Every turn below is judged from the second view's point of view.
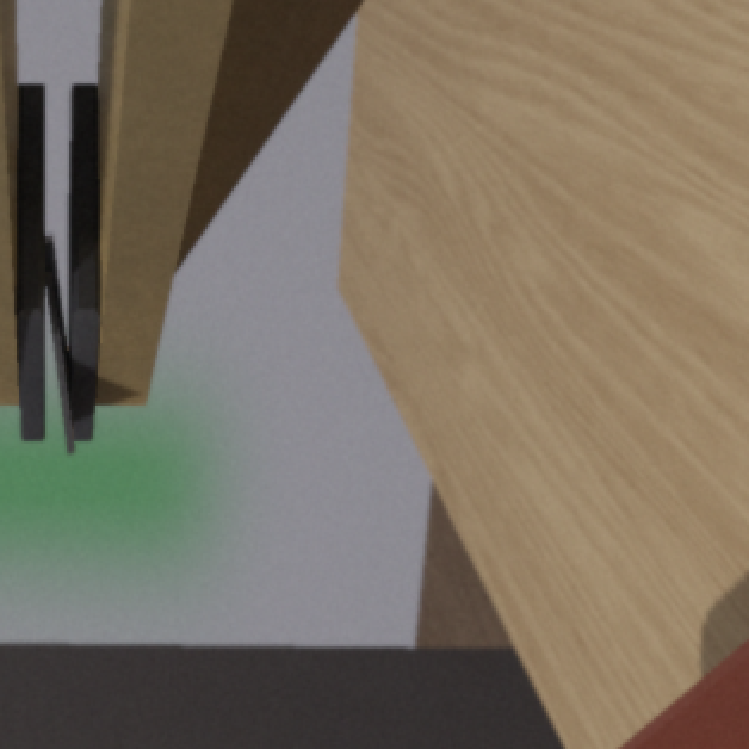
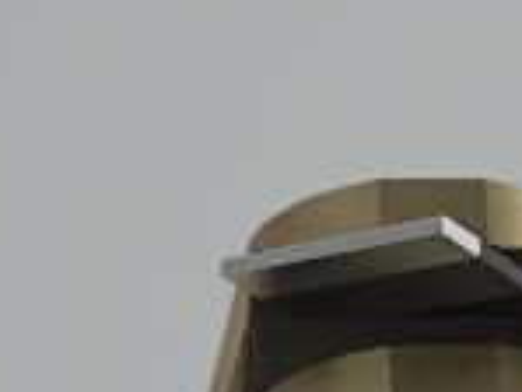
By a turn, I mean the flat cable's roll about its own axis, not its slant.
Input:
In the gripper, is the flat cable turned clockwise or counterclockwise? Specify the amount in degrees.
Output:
7 degrees clockwise

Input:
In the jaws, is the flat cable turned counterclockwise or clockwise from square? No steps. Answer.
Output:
clockwise
